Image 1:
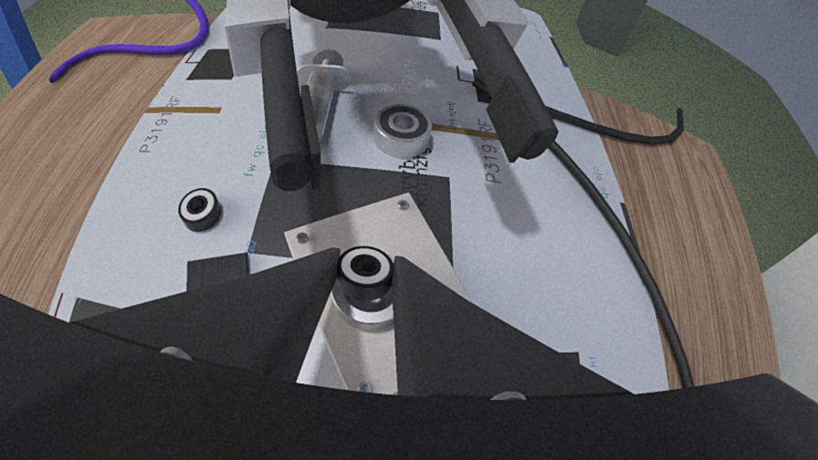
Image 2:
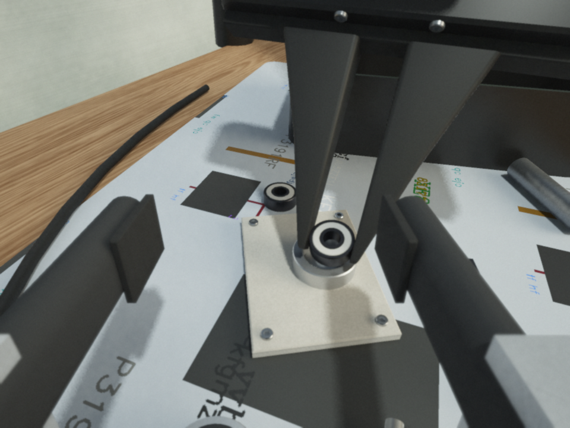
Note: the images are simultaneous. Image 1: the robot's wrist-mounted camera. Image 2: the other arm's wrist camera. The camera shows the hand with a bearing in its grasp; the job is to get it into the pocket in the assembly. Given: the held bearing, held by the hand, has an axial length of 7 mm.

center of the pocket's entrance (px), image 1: x=370, y=285
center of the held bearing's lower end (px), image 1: x=364, y=279
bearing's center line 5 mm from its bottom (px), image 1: x=365, y=268
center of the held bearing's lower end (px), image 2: x=331, y=246
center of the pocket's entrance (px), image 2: x=325, y=251
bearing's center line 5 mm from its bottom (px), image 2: x=331, y=240
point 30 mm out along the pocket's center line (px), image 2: x=333, y=191
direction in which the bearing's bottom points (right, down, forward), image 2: [0.08, 0.57, 0.82]
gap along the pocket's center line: 3.8 mm
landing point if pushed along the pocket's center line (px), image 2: x=330, y=253
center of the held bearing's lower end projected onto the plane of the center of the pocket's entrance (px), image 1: x=363, y=284

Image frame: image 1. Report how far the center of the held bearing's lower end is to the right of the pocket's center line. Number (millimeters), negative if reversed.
-2.2

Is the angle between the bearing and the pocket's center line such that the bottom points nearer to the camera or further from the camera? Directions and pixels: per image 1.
nearer

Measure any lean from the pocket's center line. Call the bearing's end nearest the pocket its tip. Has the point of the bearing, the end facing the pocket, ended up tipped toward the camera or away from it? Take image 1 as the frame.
Toward the camera

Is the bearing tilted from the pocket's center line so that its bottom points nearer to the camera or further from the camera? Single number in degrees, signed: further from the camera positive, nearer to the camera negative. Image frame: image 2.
16

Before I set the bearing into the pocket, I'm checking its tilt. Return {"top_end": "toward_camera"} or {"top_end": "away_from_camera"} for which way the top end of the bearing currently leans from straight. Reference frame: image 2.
{"top_end": "toward_camera"}

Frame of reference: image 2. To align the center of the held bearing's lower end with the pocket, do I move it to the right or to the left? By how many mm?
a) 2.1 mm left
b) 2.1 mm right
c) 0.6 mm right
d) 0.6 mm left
a

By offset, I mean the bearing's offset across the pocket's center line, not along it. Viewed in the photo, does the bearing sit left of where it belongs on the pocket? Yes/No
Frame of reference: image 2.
No
